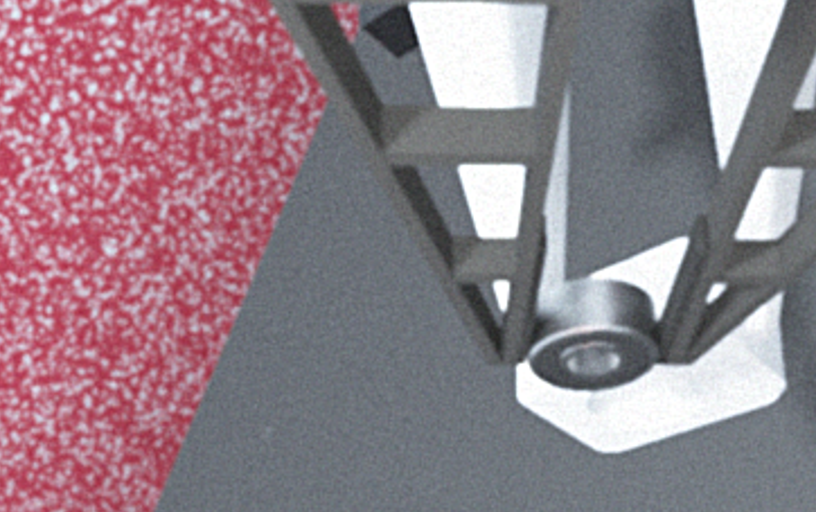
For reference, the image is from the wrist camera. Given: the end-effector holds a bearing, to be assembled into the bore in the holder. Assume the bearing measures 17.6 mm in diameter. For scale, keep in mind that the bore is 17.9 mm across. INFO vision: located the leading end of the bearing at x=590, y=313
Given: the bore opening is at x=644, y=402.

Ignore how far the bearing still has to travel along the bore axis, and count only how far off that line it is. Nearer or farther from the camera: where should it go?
farther
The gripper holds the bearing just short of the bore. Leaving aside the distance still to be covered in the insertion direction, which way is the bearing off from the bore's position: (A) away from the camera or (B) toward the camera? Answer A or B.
B
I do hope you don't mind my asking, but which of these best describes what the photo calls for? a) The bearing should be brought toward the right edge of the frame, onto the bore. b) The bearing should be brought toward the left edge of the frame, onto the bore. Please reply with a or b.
a
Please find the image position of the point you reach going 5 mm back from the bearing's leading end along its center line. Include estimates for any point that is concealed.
x=592, y=345
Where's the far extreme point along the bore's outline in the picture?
x=644, y=427
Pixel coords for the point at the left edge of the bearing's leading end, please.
x=526, y=319
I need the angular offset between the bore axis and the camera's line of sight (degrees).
63°
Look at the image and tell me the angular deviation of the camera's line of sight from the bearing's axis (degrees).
59°
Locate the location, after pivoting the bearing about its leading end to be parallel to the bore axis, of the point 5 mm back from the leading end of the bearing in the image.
x=592, y=345
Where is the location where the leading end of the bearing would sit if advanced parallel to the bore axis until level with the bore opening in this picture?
x=589, y=293
